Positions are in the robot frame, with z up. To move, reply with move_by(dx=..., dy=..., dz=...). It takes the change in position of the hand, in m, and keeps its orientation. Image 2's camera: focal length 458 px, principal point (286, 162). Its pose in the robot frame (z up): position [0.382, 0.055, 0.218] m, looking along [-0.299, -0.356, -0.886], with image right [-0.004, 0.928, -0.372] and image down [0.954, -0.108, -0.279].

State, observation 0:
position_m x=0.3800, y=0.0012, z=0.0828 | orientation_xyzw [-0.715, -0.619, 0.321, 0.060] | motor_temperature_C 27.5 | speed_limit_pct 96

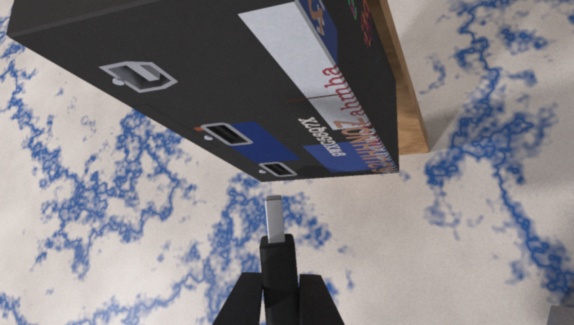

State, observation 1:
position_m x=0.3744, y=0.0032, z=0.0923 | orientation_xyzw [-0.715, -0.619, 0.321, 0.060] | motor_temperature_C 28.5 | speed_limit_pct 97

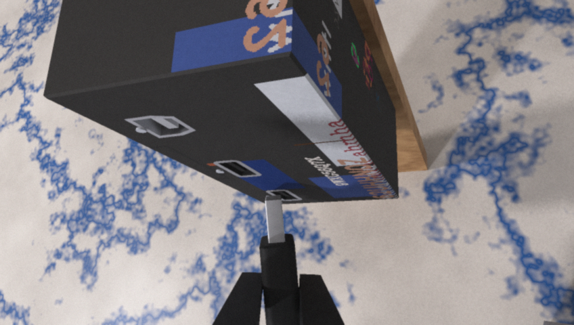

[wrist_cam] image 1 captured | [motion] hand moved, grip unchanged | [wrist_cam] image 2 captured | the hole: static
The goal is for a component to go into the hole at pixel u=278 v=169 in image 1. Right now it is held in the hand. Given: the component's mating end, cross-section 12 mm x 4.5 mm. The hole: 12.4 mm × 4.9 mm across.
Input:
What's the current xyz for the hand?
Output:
x=0.3744, y=0.0032, z=0.0923

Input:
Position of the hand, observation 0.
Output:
x=0.3800, y=0.0012, z=0.0828
